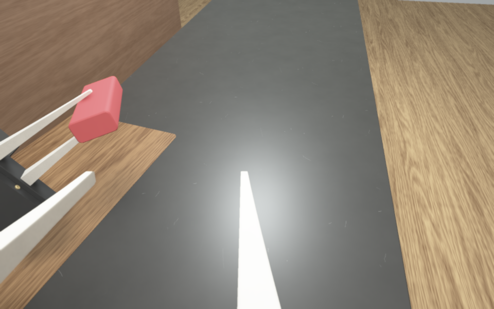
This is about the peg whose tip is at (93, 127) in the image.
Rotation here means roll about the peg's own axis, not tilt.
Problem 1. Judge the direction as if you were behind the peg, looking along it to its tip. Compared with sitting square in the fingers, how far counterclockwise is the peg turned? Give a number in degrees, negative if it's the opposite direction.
14.9
